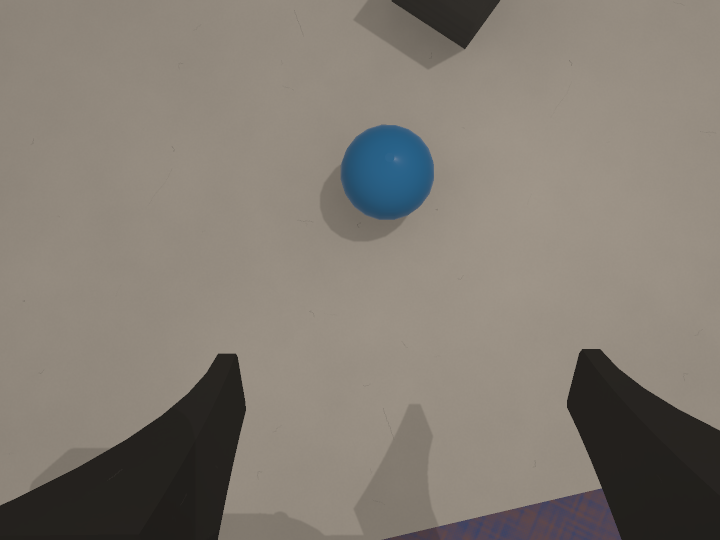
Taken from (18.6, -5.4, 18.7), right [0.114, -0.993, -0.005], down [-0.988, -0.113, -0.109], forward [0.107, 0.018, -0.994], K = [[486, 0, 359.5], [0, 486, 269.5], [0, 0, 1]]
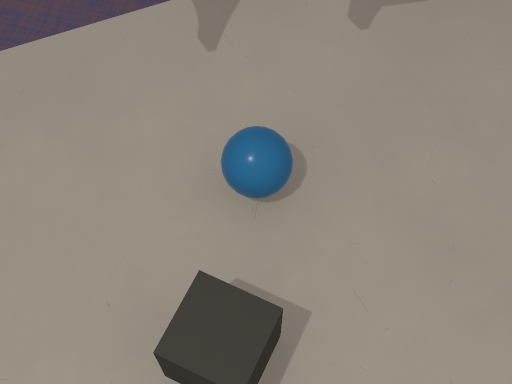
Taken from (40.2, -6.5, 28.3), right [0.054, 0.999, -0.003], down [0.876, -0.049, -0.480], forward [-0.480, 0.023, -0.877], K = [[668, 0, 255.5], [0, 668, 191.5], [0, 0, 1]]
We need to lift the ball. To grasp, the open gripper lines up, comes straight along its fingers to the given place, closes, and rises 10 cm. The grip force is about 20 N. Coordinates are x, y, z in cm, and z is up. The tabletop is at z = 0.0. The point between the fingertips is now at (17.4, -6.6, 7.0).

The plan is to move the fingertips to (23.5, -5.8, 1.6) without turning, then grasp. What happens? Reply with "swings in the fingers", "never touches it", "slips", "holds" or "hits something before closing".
holds

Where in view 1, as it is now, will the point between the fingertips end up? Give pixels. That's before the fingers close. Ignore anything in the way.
(387, 188)

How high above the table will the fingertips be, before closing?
1.6 cm

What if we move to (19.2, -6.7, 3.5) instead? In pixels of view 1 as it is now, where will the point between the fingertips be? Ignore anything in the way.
(405, 307)

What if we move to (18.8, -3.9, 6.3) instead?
(304, 307)
